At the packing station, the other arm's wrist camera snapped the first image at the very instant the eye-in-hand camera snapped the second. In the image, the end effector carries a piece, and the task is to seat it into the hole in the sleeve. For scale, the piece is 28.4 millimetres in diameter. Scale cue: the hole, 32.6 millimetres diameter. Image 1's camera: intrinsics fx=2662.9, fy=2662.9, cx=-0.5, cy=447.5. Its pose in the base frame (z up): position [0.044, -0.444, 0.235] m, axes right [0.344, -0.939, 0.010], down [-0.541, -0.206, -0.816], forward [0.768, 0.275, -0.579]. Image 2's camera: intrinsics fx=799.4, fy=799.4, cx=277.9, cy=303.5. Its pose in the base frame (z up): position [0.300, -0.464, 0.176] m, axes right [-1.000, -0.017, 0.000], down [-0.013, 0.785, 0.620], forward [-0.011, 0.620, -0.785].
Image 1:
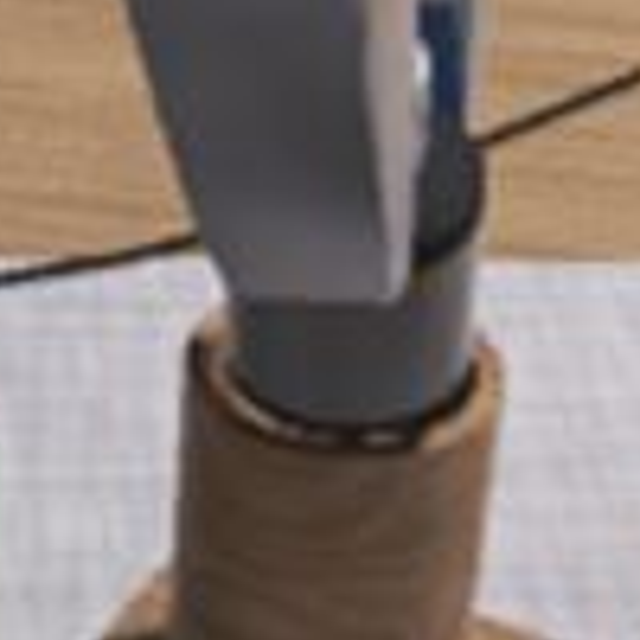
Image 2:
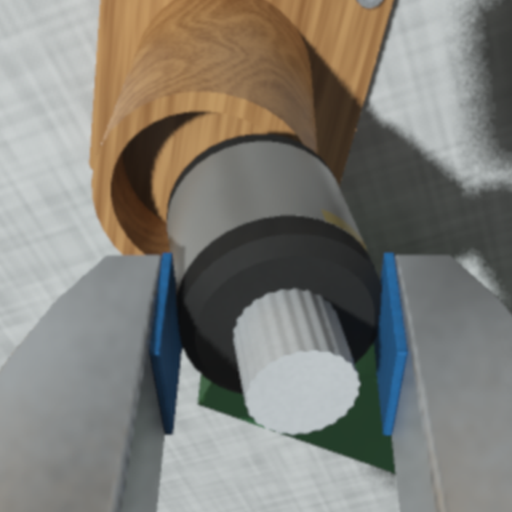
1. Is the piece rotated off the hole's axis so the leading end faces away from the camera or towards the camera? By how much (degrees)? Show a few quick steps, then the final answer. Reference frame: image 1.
If it were straight, the piece would be seen about 57° from end-on
It's seen about 47° from end-on
Its rear end leans 57 - 47 = 10° towards the camera, so its leading end points away from the camera
=> Away, 10°
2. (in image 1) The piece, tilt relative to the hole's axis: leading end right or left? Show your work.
Leading end at (344, 368)
10 mm back along its center line: (348, 304)
If it were straight, that would be at (351, 296)
The difference has a component of 2.7 px left
At about 8.77 px/mm, that's 2.7 / 8.77 = 0.3 mm
Its rear end leans asin(0.3 / 10) = 2° that way, so its leading end points right
=> Right
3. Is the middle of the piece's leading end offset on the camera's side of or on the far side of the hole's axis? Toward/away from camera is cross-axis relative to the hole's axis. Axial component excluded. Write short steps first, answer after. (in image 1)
Image 1: leading end at (344, 368), hole at (343, 365)
Image 2: leading end at (252, 207), hole at (206, 200)
Let g be the gap along the axis, d the offset away from image 1's camera, and s the offset to the right in image 1
s ≈ 0.1 mm
In image 1 it looks -0.4 mm out along the axis: 0.84 g + 0.55 d = -0.4
In image 2 it looks 7.6 mm across the axis (right is positive): -0.94 d - 0.34 s = 7.6
Solving: g = 4.8 mm, d = -8.1 mm
=> Camera's side
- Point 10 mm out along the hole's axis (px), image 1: (351, 294)
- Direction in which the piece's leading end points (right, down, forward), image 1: [0.05, 0.71, 0.70]
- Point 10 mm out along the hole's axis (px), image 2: (202, 232)
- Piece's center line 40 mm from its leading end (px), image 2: (297, 371)
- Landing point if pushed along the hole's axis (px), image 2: (253, 192)
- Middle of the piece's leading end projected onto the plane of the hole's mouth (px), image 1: (341, 402)
